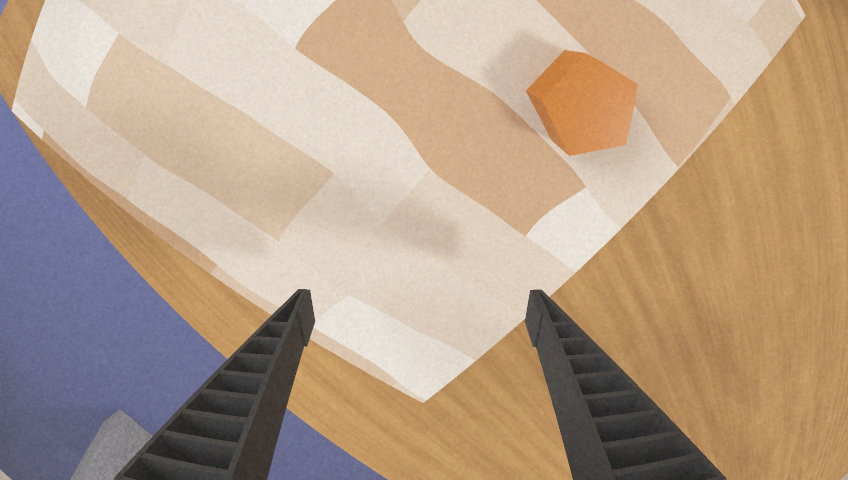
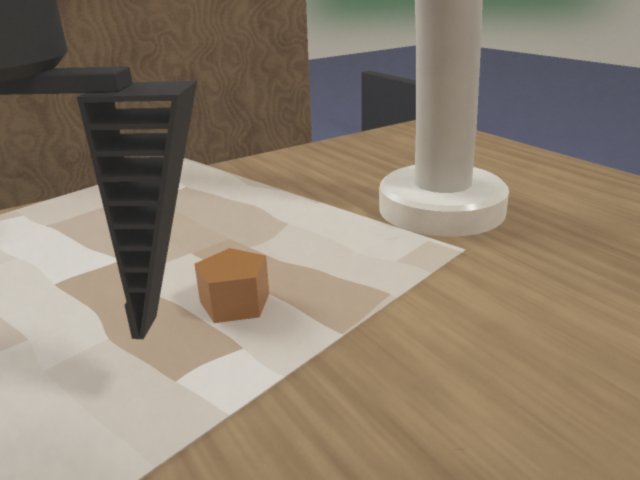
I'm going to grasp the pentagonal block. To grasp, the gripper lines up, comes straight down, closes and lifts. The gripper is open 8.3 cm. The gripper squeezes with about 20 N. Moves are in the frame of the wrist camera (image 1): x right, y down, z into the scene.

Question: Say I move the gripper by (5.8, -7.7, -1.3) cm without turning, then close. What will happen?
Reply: It's held firmly, and lifts cleanly.

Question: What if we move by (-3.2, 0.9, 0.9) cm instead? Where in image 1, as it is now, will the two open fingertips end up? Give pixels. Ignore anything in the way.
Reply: (248, 321) and (443, 325)

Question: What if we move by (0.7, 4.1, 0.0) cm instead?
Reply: (333, 404) and (538, 402)

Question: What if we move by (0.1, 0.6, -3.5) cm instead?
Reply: (289, 339) and (557, 339)

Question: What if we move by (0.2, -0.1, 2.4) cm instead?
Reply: (331, 294) and (518, 294)

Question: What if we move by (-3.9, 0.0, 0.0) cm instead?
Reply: (222, 301) and (425, 307)
